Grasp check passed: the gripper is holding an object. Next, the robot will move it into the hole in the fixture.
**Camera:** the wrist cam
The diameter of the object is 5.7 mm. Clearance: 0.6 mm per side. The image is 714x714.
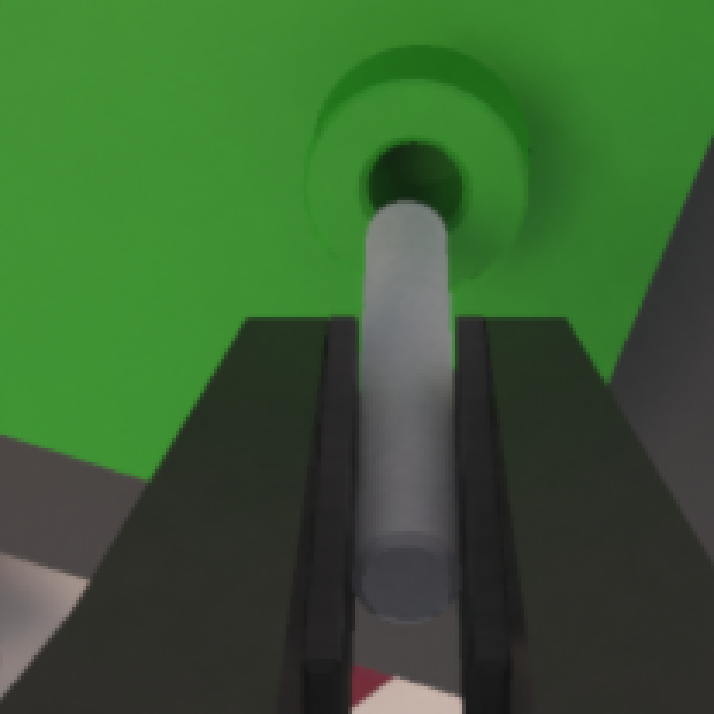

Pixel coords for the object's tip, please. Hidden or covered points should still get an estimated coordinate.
[406, 235]

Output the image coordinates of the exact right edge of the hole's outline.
[462, 199]

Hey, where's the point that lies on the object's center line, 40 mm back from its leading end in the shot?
[406, 526]

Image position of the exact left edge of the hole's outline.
[367, 182]

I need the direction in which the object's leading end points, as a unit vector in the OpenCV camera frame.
[0.00, -0.48, 0.88]

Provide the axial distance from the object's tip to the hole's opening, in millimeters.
2.5 mm

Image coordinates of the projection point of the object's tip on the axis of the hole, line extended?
[412, 203]

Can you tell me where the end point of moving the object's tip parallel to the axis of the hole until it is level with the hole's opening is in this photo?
[408, 223]

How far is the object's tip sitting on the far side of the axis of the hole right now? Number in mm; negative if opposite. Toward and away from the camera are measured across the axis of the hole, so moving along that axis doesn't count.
+2.5

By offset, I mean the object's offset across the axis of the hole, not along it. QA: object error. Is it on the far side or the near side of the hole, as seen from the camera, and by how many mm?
Far side, 2.5 mm

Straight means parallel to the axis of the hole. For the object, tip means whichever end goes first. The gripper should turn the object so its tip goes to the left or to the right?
So the tip goes to the right.

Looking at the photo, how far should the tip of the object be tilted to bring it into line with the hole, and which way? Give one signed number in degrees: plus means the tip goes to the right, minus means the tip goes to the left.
4°

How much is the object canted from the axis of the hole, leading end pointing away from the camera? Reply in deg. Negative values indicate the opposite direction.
-1
